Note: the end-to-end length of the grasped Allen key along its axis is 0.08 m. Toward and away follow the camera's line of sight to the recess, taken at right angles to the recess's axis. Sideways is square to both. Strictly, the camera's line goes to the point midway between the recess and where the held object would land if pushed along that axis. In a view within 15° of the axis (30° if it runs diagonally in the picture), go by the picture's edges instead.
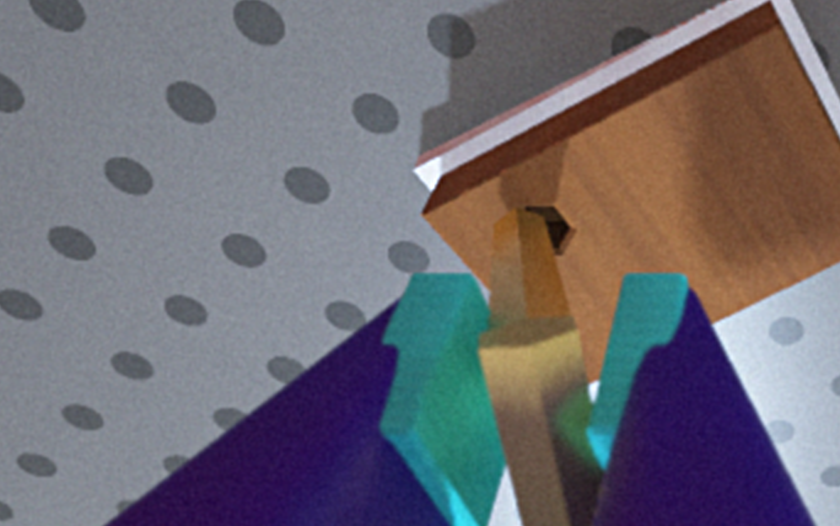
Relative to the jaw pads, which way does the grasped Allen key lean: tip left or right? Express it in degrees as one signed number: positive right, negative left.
-21

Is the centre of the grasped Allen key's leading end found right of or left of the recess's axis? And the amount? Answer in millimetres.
Left, 2.9 mm

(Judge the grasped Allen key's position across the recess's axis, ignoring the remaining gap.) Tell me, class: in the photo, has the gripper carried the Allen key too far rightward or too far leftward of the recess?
It has carried it too far leftward.

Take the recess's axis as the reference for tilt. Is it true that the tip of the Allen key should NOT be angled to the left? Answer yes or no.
yes

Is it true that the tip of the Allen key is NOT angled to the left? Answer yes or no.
no

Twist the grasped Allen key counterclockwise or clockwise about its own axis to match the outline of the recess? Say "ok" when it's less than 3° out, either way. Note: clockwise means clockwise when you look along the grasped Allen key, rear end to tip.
Counterclockwise

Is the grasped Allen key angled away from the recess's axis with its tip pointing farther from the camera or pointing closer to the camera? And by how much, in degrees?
Farther, 21°
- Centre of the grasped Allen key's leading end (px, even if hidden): (521, 233)
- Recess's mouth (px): (542, 230)
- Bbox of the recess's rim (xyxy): [514, 208, 569, 250]
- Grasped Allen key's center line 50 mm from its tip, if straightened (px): (462, 442)
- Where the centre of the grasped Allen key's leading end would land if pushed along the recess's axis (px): (523, 226)
